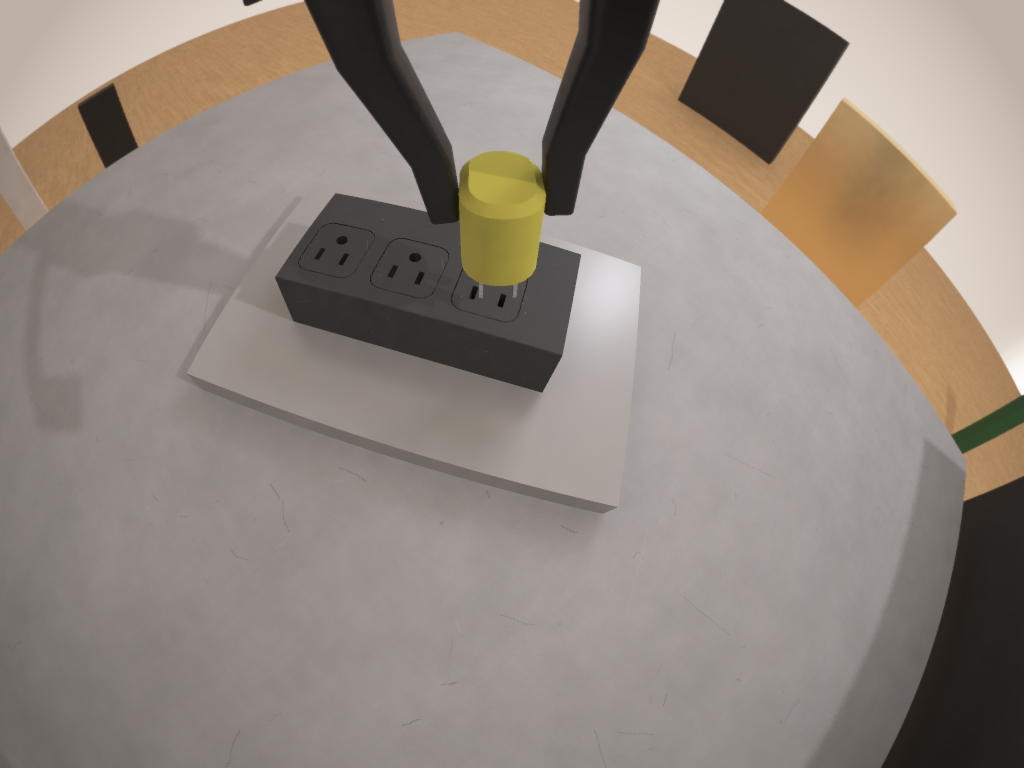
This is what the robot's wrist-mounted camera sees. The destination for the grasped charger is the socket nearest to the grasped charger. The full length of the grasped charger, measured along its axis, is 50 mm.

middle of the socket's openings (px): (490, 287)
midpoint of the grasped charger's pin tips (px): (496, 282)
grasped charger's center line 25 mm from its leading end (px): (499, 234)
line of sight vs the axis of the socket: 40°
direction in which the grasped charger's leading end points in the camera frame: [-0.06, 0.48, 0.88]
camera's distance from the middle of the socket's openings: 18.9 cm
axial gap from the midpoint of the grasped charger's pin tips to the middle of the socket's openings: 17.3 mm
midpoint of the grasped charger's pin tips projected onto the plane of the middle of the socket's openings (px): (491, 308)
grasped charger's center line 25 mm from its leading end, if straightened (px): (507, 236)
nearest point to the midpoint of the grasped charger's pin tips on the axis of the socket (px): (496, 261)
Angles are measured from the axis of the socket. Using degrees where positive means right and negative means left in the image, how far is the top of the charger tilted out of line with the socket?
-7°
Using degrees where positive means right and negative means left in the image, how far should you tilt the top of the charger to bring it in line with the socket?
7°
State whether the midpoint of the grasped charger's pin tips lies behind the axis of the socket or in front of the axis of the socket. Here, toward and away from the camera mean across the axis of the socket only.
in front
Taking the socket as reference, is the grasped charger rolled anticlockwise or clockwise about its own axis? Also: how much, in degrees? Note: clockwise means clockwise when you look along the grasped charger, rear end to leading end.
anticlockwise, 16°
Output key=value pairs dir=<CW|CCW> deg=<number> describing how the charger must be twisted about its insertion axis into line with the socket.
dir=CW deg=16
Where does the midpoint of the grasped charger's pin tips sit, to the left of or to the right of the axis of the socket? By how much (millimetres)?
right, 2.0 mm
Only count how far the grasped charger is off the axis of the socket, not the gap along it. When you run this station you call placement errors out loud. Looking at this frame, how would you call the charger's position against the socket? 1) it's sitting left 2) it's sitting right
2
